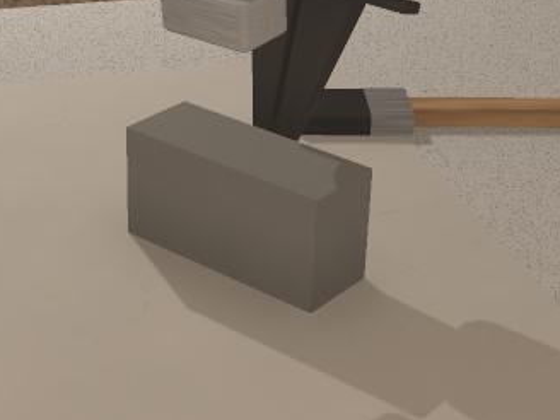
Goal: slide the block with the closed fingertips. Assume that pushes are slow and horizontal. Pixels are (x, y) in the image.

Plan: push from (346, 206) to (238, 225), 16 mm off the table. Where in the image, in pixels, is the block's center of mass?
(244, 201)

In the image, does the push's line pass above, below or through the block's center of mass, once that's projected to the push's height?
Through it

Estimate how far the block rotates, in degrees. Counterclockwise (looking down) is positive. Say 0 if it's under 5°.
0
